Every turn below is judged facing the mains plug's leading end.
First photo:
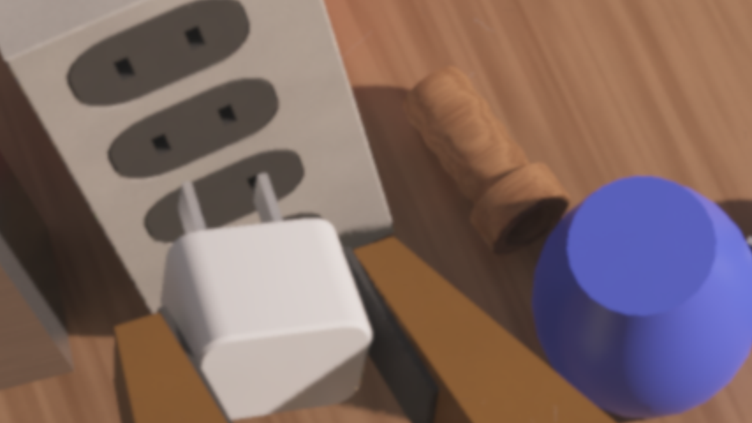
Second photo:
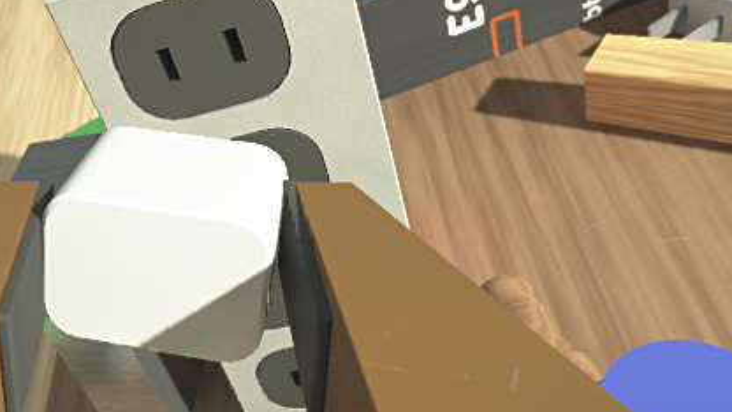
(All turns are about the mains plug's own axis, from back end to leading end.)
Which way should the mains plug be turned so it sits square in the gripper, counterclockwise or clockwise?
Clockwise
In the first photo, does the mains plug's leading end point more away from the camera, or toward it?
Away
